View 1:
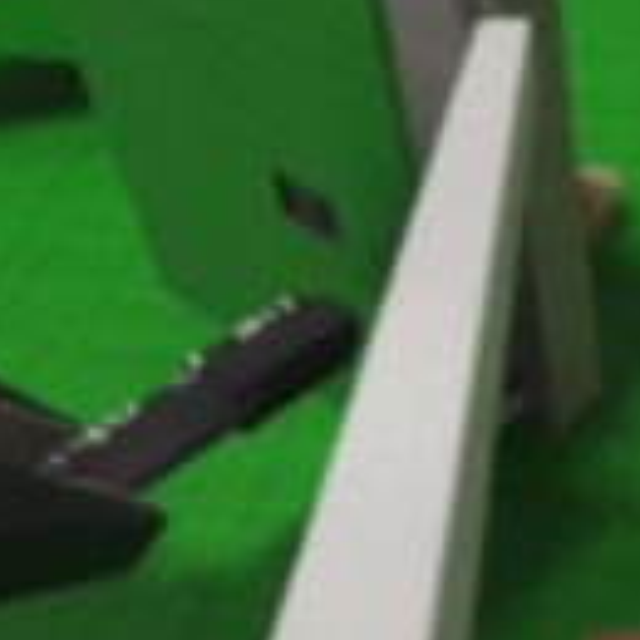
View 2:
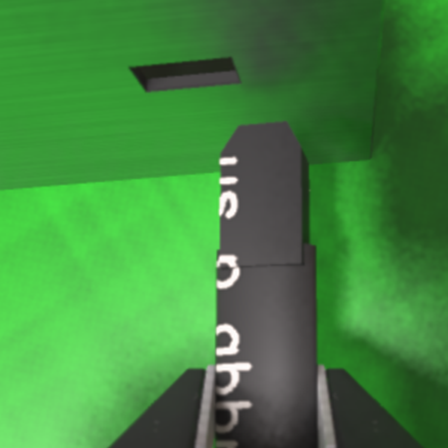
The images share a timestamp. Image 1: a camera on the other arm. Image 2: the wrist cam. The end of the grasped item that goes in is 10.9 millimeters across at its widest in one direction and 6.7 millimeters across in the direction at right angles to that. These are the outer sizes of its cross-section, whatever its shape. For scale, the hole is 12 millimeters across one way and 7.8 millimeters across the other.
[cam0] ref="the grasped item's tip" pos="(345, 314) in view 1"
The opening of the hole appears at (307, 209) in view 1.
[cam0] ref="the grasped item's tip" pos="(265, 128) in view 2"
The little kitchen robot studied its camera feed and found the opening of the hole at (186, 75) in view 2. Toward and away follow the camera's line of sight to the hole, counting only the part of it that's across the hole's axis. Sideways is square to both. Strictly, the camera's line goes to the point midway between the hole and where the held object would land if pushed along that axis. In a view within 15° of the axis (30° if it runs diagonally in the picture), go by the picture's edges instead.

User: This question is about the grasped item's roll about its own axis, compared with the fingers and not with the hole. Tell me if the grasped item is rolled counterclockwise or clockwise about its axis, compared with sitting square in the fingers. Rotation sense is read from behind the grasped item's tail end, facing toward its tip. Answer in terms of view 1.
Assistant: counterclockwise
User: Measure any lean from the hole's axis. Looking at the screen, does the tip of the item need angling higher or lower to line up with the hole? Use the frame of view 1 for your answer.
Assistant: Higher
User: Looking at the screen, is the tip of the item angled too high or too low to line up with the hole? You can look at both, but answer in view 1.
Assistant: Too low
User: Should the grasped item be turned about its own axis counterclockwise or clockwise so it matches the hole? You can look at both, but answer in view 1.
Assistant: clockwise
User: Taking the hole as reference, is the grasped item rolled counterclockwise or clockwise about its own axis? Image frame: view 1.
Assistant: counterclockwise
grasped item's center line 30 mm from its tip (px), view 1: (139, 446)
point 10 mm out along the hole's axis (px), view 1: (246, 251)
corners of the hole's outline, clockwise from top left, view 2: (130, 67), (230, 58), (239, 83), (147, 91)
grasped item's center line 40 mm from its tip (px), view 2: (265, 424)
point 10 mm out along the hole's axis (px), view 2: (190, 154)
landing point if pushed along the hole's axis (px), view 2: (264, 103)
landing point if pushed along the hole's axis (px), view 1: (365, 298)
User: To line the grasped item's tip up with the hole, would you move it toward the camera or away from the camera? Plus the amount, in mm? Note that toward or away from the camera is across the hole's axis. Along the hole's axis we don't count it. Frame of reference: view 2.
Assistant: toward, 11 mm
